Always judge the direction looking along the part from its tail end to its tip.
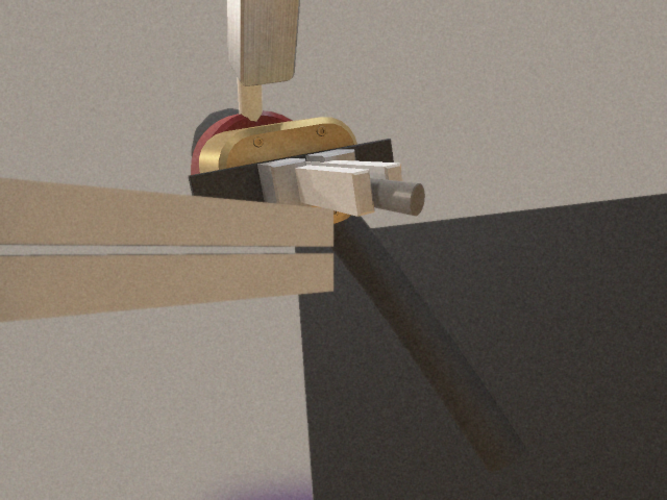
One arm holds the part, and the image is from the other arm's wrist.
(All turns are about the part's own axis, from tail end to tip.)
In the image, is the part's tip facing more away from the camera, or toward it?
toward
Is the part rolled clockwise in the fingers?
no
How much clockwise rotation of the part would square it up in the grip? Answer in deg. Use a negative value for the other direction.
16
